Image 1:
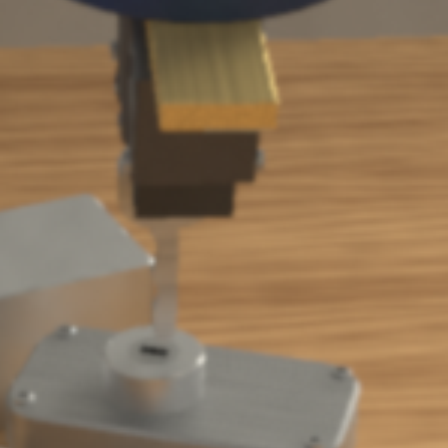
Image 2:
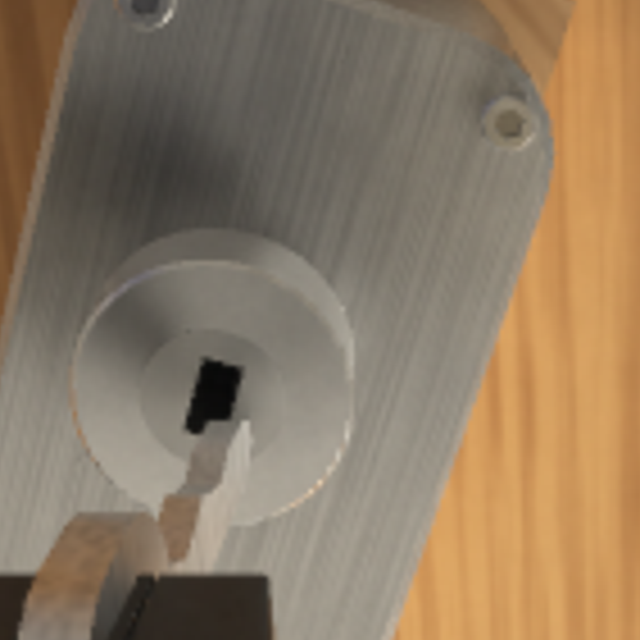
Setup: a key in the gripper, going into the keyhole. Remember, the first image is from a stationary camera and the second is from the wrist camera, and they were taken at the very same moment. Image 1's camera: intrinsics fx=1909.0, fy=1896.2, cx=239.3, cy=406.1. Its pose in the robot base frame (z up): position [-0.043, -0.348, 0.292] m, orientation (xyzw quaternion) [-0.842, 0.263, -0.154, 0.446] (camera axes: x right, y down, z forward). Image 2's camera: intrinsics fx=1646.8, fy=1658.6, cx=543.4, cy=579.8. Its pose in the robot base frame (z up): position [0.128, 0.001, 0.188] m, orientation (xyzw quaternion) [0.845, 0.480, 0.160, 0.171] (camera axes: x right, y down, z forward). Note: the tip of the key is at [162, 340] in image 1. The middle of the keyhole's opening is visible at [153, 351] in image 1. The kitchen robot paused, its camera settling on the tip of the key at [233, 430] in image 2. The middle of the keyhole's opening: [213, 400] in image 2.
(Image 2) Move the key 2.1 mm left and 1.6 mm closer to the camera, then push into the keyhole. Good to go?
No. Swing the key's back end 6° right and 2° closer to the camera, pivoting on its tip. Roll it 20° clockwise, as seen from its back end. Then make that move, and slide it straight in.
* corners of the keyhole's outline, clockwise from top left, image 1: [141, 345], [169, 349], [165, 357], [137, 352]
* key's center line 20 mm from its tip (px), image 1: [164, 270]
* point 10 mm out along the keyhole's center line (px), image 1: [153, 314]
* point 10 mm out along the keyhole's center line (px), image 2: [203, 444]
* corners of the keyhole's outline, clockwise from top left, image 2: [203, 356], [244, 368], [223, 442], [182, 430]
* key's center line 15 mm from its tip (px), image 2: [199, 506]
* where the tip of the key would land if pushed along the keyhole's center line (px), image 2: [235, 422]
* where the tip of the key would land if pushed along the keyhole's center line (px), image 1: [162, 347]
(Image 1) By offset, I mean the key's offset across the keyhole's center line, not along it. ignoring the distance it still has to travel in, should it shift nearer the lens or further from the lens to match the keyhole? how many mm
nearer the lens, 1.7 mm
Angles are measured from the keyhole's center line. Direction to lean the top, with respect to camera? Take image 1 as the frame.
Away from the camera.
